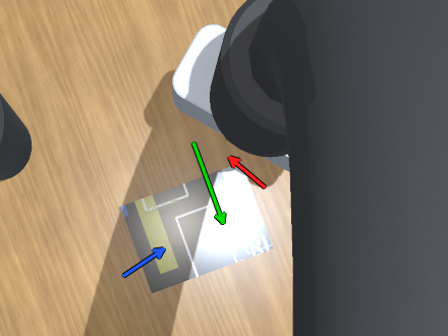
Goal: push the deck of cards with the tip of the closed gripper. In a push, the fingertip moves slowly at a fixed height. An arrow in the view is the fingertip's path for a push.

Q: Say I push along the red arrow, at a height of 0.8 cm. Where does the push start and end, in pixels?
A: From (264, 186) to (230, 158)

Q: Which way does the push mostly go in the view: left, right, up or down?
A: left

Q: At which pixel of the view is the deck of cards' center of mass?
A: (196, 227)

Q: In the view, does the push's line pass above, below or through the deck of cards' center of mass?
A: Above it

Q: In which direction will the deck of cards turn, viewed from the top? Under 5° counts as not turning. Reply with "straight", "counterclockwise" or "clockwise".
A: counterclockwise
